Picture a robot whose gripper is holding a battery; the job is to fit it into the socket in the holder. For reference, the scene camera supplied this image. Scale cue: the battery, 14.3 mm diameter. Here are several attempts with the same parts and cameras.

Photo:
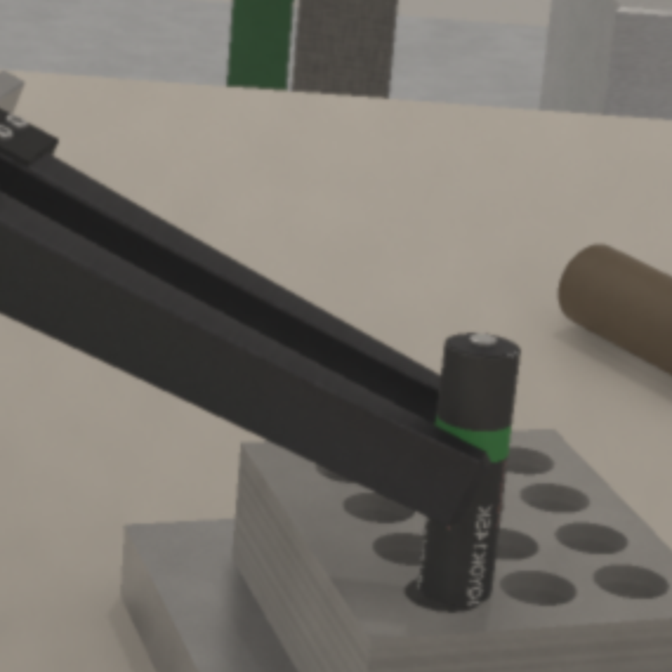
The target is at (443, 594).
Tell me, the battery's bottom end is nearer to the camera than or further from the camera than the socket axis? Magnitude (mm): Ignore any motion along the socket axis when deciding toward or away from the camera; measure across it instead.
nearer, 0.5 mm
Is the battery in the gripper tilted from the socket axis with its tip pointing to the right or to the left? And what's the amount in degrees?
left, 0.2°
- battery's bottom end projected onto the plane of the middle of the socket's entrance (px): (454, 596)

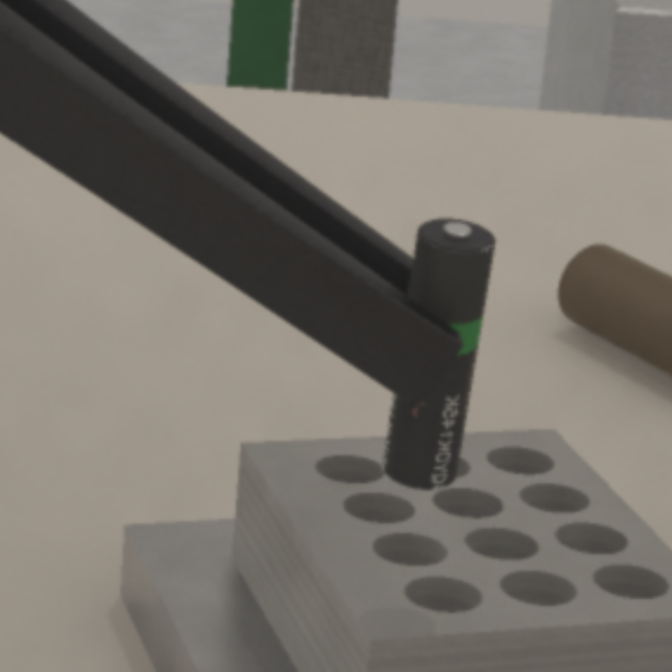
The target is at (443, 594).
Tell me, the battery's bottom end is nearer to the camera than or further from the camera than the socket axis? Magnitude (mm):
further, 0.8 mm
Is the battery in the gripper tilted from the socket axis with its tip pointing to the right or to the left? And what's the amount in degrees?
left, 2.7°
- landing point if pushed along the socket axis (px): (407, 588)

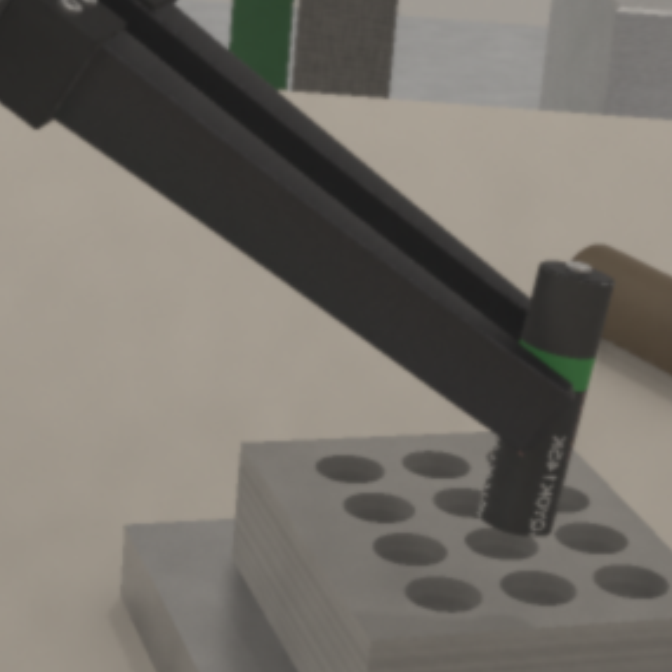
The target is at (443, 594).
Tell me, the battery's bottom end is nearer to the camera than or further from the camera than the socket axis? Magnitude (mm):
nearer, 2.3 mm
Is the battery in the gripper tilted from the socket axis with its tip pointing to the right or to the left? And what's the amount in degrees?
left, 6.9°
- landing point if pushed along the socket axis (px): (504, 607)

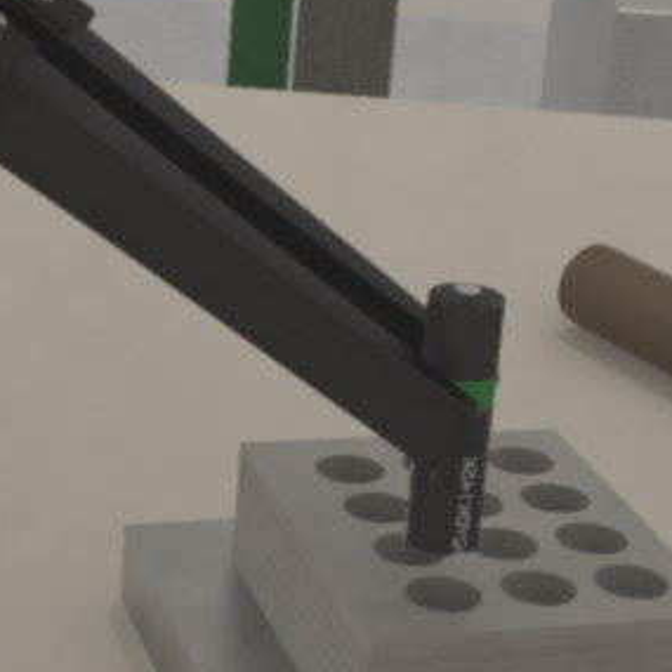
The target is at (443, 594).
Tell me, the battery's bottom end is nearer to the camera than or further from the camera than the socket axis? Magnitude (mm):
further, 0.3 mm
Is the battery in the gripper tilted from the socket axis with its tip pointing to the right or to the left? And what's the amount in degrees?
0.0°
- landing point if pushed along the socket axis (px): (435, 592)

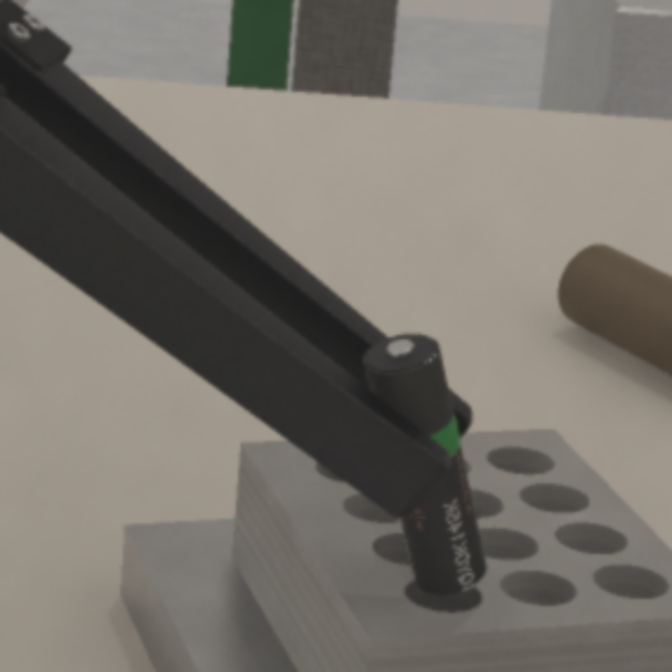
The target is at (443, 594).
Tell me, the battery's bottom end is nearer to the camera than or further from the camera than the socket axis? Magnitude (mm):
further, 1.7 mm
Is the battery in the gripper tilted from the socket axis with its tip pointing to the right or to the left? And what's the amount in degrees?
right, 15.6°
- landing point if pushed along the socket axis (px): (448, 590)

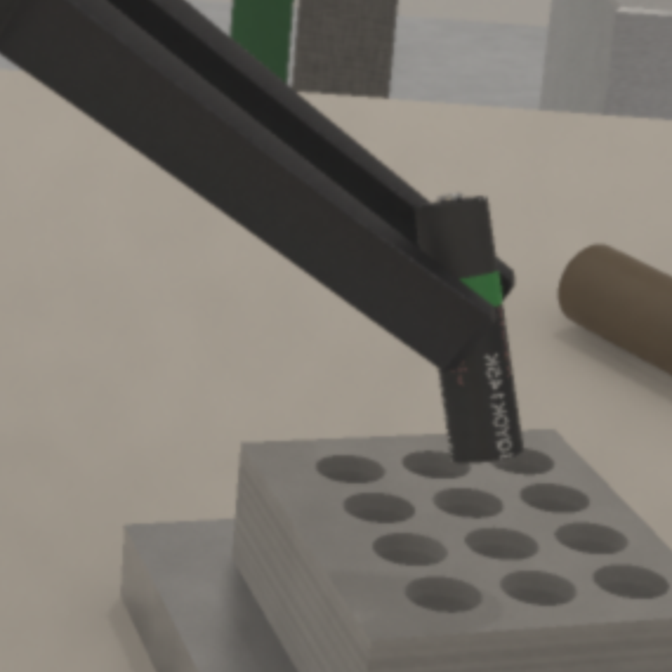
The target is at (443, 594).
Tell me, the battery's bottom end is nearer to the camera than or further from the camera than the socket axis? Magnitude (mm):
further, 11.4 mm
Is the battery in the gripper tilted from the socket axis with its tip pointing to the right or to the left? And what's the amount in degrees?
right, 14.5°
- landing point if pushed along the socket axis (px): (474, 571)

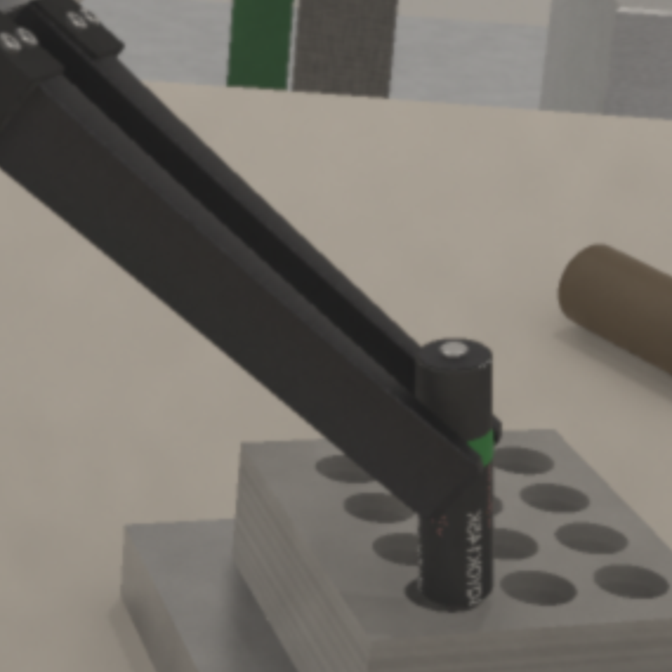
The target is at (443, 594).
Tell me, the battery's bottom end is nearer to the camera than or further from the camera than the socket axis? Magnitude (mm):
nearer, 0.7 mm
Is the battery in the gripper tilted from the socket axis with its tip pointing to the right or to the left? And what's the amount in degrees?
right, 5.9°
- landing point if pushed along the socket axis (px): (455, 597)

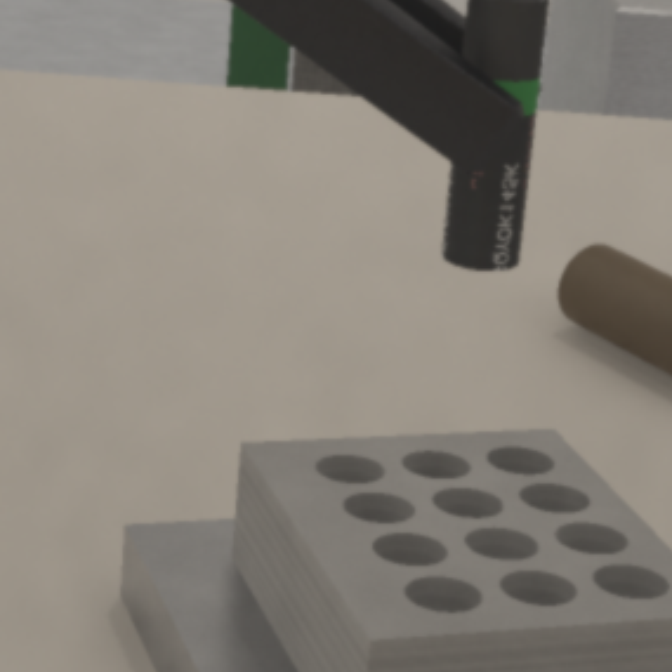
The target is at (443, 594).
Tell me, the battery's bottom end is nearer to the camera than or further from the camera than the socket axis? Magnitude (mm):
0.0 mm
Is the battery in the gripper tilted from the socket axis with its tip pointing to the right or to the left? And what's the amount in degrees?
0.0°
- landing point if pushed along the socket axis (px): (443, 594)
